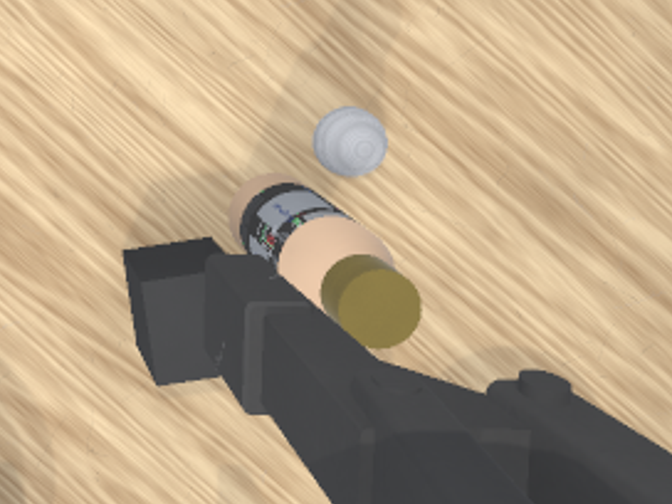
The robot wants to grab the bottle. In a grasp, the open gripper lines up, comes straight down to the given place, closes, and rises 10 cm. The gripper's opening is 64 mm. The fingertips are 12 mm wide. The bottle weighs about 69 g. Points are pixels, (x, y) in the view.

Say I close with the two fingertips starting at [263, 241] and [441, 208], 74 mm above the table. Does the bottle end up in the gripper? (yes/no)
no
